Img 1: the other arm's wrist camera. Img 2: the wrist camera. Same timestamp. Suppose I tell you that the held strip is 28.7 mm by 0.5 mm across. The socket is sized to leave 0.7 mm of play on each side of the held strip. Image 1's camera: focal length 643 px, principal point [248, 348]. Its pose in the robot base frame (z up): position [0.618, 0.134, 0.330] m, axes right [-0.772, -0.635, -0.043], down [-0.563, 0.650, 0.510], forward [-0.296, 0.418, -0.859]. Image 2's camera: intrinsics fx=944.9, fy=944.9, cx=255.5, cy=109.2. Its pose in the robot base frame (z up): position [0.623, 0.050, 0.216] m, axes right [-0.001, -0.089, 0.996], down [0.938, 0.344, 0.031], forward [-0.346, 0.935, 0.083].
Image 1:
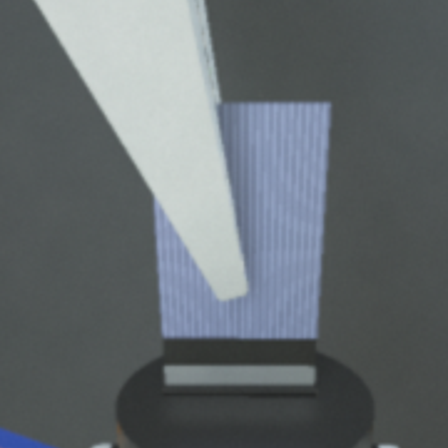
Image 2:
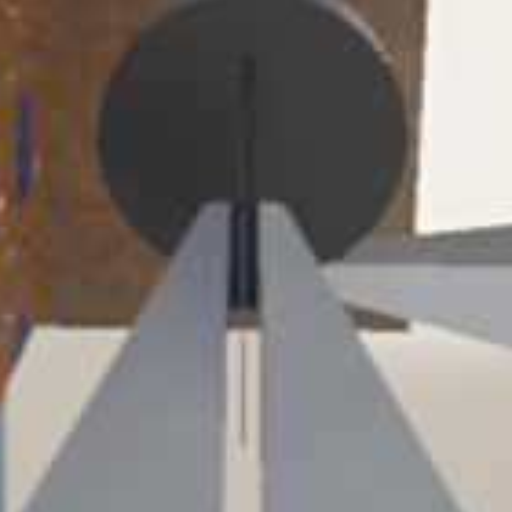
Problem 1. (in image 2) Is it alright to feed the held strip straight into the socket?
Yes. It's lined up and straight, so push it straight in.
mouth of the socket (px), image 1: [239, 393]
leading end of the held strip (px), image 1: [239, 383]
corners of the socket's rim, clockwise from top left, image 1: [163, 390], [316, 390], [317, 395], [162, 395]
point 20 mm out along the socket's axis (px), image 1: [239, 298]
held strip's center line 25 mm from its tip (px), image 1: [239, 261]
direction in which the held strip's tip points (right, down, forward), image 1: [0.00, 0.89, 0.46]
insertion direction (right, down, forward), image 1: [0.00, 0.89, 0.46]
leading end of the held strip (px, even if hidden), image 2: [244, 155]
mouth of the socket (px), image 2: [244, 150]
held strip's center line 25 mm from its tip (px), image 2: [244, 225]
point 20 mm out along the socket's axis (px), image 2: [244, 203]
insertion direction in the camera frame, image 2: [-0.01, -0.33, 0.95]
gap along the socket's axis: 2.1 mm
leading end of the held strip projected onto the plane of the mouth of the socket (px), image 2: [244, 150]
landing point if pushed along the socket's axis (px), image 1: [239, 393]

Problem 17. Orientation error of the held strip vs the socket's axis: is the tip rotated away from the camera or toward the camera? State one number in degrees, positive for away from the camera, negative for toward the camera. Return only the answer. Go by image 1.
0
